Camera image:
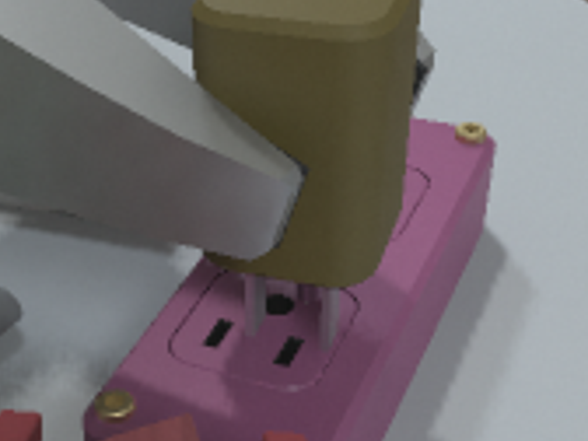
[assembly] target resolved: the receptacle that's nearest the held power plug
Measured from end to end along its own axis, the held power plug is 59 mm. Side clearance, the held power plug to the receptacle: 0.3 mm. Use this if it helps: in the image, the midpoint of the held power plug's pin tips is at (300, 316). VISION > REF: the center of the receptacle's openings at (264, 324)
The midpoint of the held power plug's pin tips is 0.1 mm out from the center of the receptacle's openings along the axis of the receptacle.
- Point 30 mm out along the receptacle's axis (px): (265, 171)
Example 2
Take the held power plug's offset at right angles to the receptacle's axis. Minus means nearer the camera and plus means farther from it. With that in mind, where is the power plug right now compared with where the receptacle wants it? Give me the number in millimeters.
+2.2 mm
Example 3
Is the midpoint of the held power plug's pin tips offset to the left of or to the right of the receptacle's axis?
Right
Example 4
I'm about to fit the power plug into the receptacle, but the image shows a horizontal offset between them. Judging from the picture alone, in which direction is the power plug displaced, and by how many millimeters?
Right, 6.0 mm.
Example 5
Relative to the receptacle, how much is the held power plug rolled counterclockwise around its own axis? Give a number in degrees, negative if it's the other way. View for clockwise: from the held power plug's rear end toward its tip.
4.8
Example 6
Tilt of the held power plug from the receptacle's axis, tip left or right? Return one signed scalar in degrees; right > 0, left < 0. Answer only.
0.0
